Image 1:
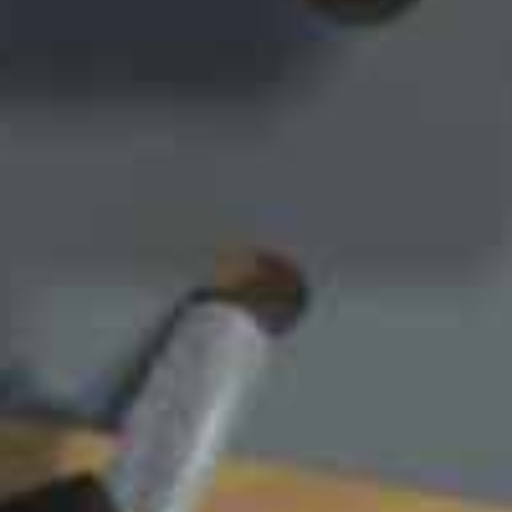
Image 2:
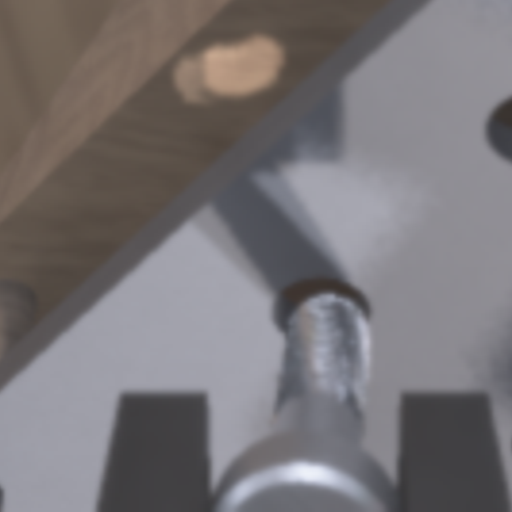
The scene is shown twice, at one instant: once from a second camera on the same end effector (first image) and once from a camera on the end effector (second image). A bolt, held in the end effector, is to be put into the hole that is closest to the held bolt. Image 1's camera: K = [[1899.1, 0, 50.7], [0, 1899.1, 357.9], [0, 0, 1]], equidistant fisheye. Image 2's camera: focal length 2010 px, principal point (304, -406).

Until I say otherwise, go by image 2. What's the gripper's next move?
Tilt the bolt's tail end 3 degrees right and 28 degrees farther from the camera, pivoting on its tip. Shift the bolt 0.5 mm left and 1.7 mm farther from the camera. Then guide it straight in.
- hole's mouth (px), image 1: (251, 298)
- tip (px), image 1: (225, 334)
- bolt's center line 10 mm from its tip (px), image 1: (163, 459)
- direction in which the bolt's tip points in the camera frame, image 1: [0.41, -0.74, 0.53]
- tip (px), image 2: (328, 333)
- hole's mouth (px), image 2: (320, 312)
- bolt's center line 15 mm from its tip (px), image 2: (317, 429)
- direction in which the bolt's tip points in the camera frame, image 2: [0.06, -0.04, 1.00]
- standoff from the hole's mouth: 3.4 mm
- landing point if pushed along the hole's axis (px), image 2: (328, 295)
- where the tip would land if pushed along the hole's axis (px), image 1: (223, 301)

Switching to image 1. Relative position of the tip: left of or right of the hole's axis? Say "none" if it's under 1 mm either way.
left

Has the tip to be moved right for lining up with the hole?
yes
